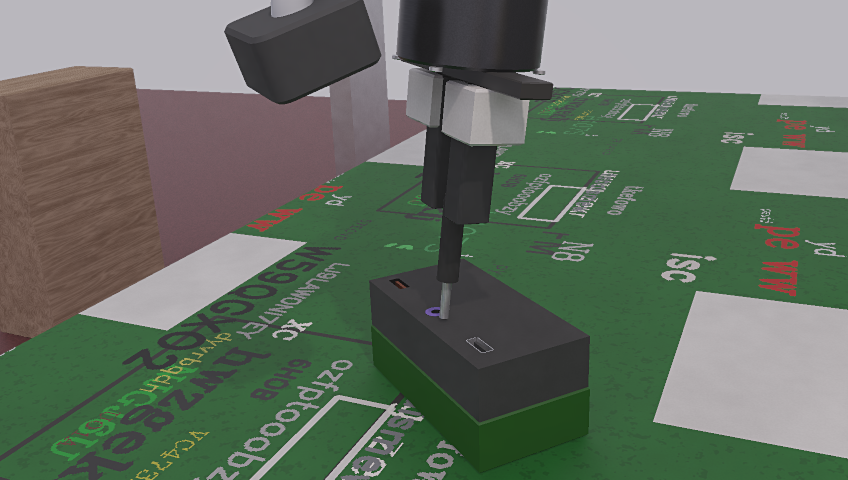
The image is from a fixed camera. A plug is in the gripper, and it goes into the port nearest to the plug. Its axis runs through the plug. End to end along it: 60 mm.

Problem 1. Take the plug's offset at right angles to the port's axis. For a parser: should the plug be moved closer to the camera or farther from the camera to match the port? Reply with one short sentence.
It should be moved farther from the camera.
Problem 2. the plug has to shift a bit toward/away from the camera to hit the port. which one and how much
away, 10.0 mm
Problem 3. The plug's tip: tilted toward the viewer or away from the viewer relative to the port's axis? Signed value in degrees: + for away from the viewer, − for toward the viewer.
-2
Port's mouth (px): (436, 311)
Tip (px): (443, 318)
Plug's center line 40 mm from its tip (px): (452, 229)
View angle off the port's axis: 65°
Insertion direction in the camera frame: [0.04, 0.94, 0.34]
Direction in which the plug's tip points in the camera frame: [-0.08, 0.95, 0.31]
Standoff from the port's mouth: 1.3 mm
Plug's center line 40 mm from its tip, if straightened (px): (440, 230)
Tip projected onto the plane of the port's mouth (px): (443, 321)
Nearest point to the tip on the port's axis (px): (435, 309)
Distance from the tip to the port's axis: 10.5 mm
